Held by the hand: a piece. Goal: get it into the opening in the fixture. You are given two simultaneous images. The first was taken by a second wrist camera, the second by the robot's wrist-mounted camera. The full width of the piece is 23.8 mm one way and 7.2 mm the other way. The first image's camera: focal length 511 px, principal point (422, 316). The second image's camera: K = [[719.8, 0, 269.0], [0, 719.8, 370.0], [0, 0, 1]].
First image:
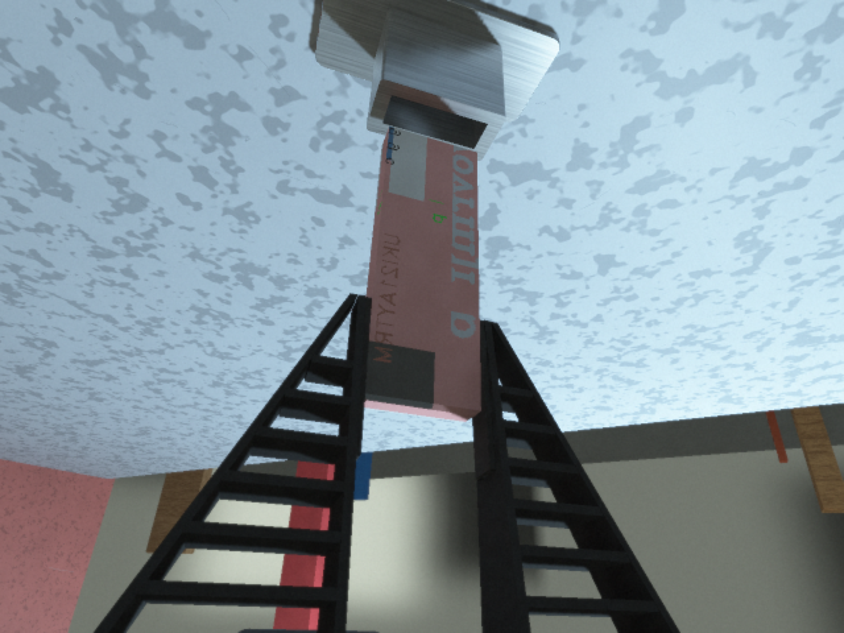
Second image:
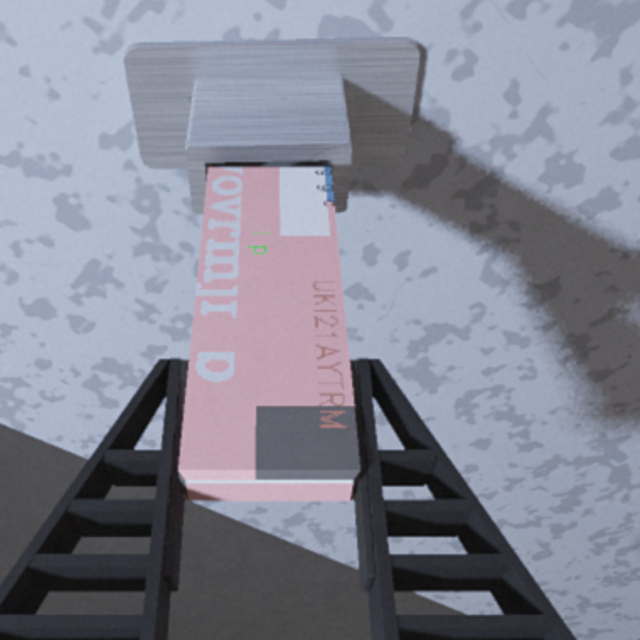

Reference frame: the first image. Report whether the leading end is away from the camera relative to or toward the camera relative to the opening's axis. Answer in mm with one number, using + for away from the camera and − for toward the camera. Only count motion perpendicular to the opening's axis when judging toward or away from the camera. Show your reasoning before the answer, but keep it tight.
The first image: leading end at (429, 146), opening at (435, 123)
The second image: leading end at (269, 180), opening at (269, 180)
Let g be the gap along the axis, d the offset away from the first image's camera, and s the offset to the right in the first image
s ≈ -1.1 mm
In the first image it looks 5.7 mm out along the axis: 0.66 g + 0.75 d = 5.7
In the second image it looks 0.0 mm out along the axis: 0.56 g - 0.78 d + 0.26 s = 0.0
Solving: g = 5.0 mm, d = 3.2 mm
Answer: 3.2

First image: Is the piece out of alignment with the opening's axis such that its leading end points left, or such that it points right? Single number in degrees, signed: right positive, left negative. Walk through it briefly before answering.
Leading end at (429, 146)
50 mm back along its center line: (422, 316)
If it were straight, that would be at (422, 316)
The difference has a component of 0.0 px right
At about 4.65 px/mm, that's 0.0 / 4.65 = 0.0 mm
Its rear end leans asin(0.0 / 50) = 0° that way
Answer: 0

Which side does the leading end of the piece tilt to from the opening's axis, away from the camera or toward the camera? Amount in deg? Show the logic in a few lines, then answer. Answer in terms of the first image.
If it were straight, the piece would be seen about 44° from end-on
It's seen about 44° from end-on
Its rear end leans 44 - 44 = 0°
Answer: 0°

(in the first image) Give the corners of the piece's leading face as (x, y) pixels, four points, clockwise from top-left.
(392, 127), (472, 151), (464, 164), (386, 142)

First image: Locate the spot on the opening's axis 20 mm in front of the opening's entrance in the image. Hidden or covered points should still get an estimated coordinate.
(432, 182)

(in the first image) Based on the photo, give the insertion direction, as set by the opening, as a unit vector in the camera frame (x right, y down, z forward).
[0.04, -0.88, 0.47]

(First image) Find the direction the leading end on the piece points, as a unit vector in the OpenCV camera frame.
[0.04, -0.88, 0.47]

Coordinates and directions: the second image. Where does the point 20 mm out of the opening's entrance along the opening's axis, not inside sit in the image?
(269, 242)

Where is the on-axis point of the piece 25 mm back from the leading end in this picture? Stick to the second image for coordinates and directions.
(269, 263)

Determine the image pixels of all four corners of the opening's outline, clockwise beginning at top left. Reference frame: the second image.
(204, 162), (332, 160), (330, 198), (208, 200)

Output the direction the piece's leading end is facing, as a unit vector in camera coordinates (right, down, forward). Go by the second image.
[0.00, -0.75, 0.66]

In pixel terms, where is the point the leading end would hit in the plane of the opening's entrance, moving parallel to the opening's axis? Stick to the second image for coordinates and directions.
(269, 166)

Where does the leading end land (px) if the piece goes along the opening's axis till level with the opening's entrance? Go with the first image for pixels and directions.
(430, 133)

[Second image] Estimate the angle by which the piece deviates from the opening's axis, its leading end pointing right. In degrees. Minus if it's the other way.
0

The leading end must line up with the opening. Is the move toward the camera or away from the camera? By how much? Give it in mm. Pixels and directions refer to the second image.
3.4 mm away

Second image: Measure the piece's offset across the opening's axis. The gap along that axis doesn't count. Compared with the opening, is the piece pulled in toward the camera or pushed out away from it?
Pulled in
